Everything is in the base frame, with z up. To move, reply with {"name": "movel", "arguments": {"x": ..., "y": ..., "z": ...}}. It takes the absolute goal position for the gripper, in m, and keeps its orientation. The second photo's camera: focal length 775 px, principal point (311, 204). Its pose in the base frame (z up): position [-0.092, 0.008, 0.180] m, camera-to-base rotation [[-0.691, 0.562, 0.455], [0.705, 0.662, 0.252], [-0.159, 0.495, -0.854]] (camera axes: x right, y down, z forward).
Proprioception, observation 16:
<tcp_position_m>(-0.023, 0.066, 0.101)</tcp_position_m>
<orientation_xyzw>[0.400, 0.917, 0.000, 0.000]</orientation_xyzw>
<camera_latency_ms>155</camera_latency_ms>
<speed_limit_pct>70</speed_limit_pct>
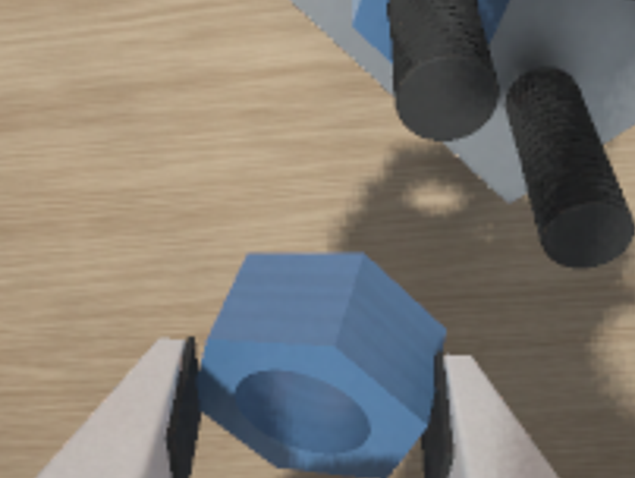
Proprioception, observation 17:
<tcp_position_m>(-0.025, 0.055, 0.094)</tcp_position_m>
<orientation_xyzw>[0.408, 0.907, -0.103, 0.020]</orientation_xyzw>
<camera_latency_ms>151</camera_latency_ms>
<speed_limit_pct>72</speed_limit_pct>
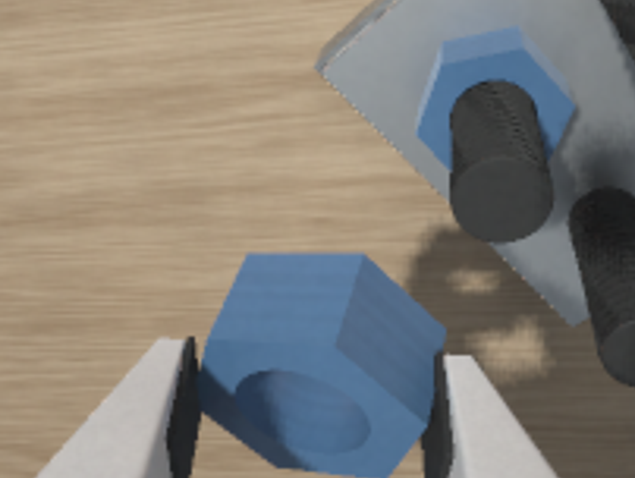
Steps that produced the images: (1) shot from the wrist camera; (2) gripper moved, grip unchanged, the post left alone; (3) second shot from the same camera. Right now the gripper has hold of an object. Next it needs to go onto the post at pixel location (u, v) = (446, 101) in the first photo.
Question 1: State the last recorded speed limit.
72%

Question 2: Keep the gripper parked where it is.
{"name": "movel", "arguments": {"x": -0.025, "y": 0.055, "z": 0.094}}
